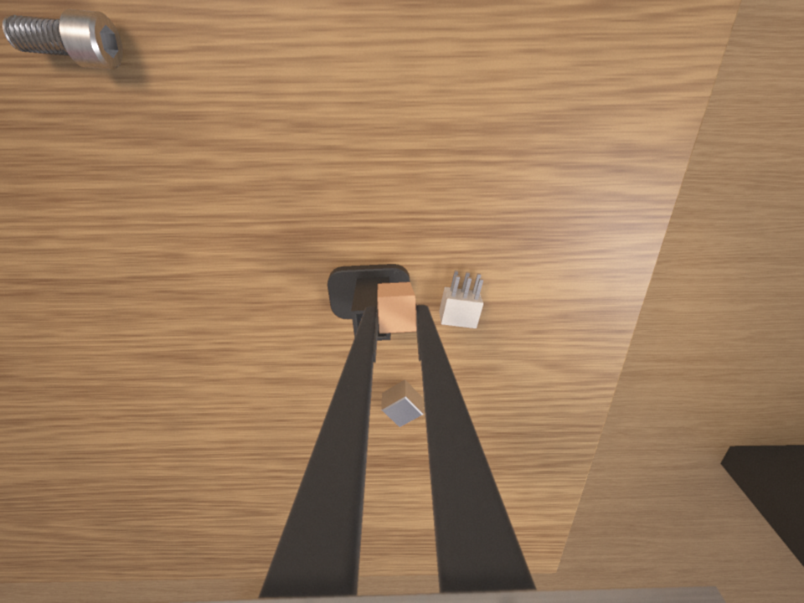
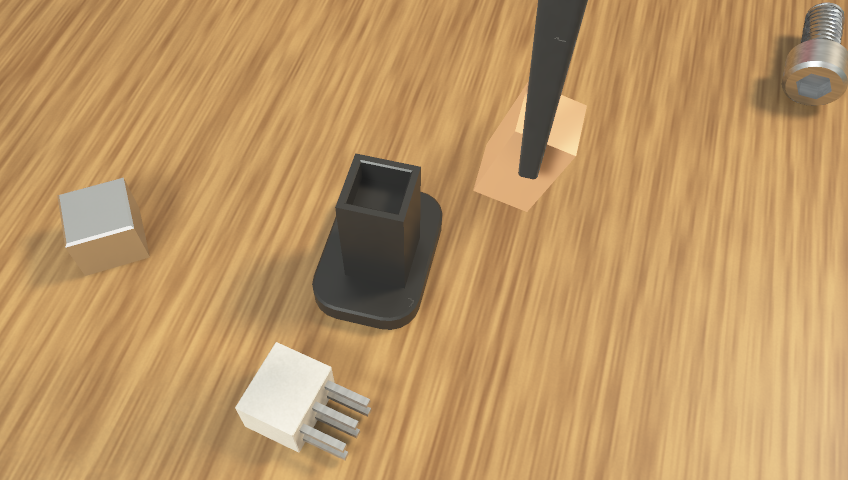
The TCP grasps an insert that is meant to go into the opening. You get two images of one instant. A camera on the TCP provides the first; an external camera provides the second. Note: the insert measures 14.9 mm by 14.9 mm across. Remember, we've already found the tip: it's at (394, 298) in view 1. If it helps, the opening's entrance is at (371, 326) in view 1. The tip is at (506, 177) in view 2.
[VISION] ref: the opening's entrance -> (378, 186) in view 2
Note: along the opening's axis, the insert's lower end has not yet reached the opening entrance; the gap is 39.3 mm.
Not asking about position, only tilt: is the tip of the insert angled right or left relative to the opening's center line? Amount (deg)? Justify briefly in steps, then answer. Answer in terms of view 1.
Tip at (394, 298)
20 mm back along its center line: (396, 309)
If it were straight, that would be at (394, 321)
The difference has a component of 0.8 px right
At about 2.36 px/mm, that's 0.8 / 2.36 = 0.3 mm
Its tail end leans asin(0.3 / 20) = 1° that way, so its tip points left
So: 1° left

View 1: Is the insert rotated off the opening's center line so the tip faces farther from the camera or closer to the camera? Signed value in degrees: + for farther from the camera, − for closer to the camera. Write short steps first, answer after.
Tip at (394, 298)
20 mm back along its center line: (396, 309)
If it were straight, that would be at (394, 321)
The difference has a component of 11.5 px closer to the camera
At about 2.01 px/mm, that's 11.5 / 2.01 = 5.7 mm
Its tail end leans asin(5.7 / 20) = 17° that way, so its tip points farther from the camera
So: 17

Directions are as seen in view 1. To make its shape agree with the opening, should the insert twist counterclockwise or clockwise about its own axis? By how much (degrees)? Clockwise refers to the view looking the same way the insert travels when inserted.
1° counterclockwise

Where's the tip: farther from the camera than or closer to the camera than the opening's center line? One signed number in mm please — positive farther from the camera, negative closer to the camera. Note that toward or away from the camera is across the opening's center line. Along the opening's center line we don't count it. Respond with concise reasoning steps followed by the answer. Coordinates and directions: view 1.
View 1: tip at (394, 298), opening at (371, 326)
View 2: tip at (506, 177), opening at (378, 186)
Let g be the gap along the axis, d the offset away from view 1's camera, and s the offset to the right in view 1
s ≈ 11.5 mm
In view 1 it looks -13.6 mm out along the axis: 0.55 g + 0.83 d - 0.03 s = -13.6
In view 2 it looks 32.9 mm across the axis (right is positive): -0.9 d - 0.43 s = 32.9
Solving: g = 39.4 mm, d = -42.0 mm
So: -42.0
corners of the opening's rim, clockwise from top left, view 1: (356, 314), (384, 313), (386, 336), (358, 338)
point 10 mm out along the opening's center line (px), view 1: (370, 335)
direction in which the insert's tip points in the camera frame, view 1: [-0.05, -0.23, 0.97]
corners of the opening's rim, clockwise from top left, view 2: (360, 161), (410, 171), (397, 213), (345, 202)
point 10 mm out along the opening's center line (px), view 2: (377, 167)
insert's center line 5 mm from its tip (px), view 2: (513, 168)
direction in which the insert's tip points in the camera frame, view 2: [-0.27, 0.41, 0.87]
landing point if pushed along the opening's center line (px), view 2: (493, 256)
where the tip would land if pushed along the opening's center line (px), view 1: (395, 263)

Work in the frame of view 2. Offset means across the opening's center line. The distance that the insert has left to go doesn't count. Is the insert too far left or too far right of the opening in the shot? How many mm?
Right, 36.1 mm

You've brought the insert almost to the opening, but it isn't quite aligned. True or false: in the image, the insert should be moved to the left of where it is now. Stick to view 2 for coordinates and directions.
True
